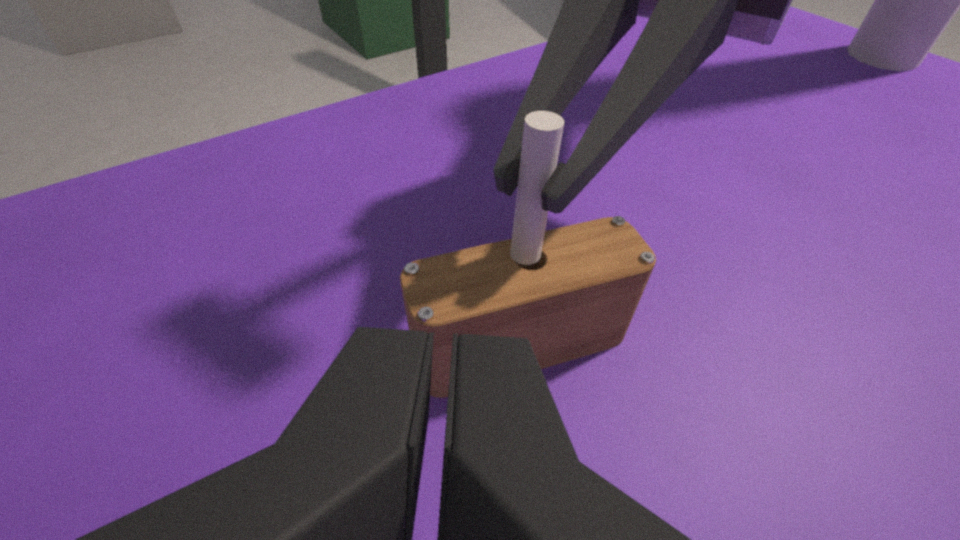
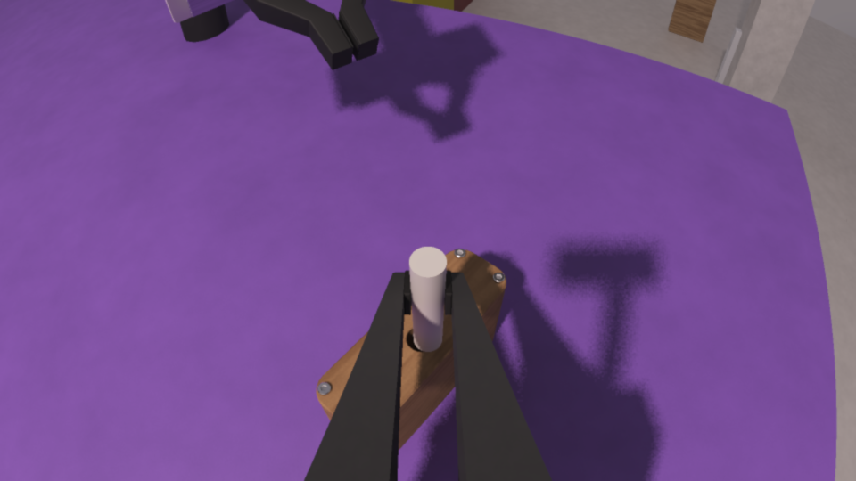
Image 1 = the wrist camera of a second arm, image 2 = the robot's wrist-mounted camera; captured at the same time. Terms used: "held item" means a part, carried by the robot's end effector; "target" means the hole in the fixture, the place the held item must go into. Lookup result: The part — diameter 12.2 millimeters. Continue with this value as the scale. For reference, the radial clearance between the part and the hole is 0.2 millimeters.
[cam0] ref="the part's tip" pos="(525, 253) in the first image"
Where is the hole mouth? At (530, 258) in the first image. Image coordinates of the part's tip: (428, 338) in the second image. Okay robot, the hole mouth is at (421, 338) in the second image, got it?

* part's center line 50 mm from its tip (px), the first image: (541, 143)
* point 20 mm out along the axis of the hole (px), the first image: (535, 220)
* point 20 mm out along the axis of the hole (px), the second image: (420, 314)
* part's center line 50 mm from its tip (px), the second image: (428, 275)
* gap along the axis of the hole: 0.4 mm
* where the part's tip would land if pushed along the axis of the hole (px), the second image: (427, 339)
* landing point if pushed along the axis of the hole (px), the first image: (525, 254)

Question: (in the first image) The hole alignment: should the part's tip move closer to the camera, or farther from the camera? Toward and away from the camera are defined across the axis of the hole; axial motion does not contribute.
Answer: closer

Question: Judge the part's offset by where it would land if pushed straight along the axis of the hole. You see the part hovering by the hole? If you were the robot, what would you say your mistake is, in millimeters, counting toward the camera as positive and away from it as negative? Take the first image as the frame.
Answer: -1.7 mm

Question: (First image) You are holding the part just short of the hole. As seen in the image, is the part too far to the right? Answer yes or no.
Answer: No

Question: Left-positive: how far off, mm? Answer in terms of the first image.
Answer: 2.4 mm

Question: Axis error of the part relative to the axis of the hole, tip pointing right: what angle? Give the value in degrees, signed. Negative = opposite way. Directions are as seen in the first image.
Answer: -1

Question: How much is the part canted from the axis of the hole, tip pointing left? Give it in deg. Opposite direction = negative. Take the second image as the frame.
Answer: 0
